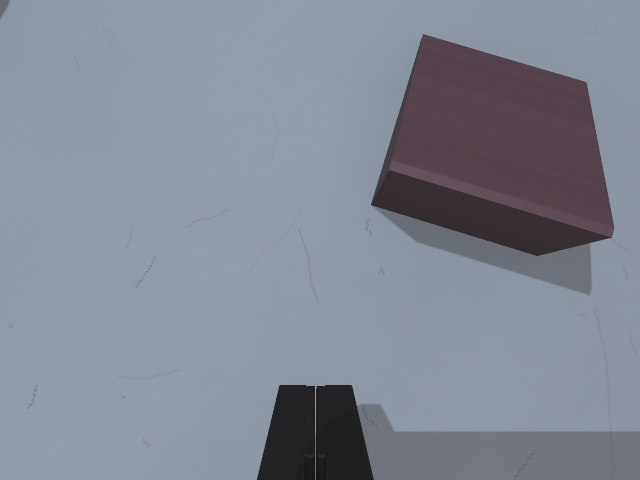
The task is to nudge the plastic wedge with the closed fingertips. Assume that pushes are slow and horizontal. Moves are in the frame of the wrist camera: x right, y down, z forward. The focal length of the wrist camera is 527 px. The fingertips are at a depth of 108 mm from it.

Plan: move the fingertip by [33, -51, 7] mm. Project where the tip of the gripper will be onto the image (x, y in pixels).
[468, 186]

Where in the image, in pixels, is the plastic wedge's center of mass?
[485, 155]

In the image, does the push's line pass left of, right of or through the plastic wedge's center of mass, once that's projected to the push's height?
Through it

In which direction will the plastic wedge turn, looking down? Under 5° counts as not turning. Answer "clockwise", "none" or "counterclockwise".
none

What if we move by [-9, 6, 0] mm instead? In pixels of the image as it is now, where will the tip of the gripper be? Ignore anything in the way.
[273, 463]

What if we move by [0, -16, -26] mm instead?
[314, 393]
